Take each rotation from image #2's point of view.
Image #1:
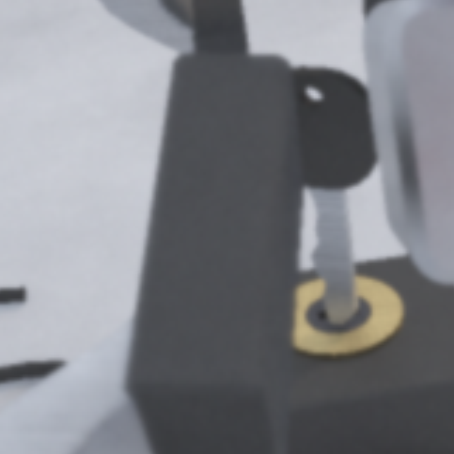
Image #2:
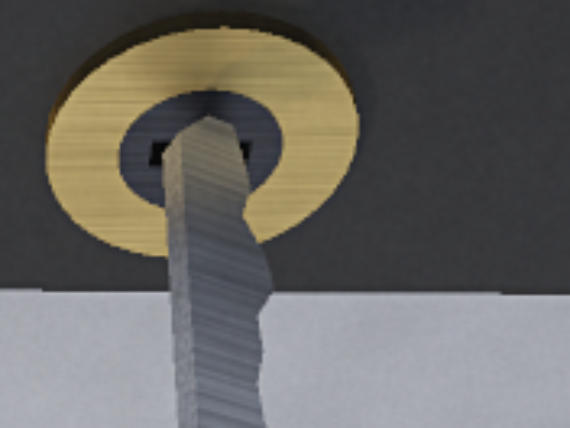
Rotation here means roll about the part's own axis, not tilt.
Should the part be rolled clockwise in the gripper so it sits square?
no
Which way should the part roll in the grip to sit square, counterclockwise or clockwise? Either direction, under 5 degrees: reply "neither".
counterclockwise
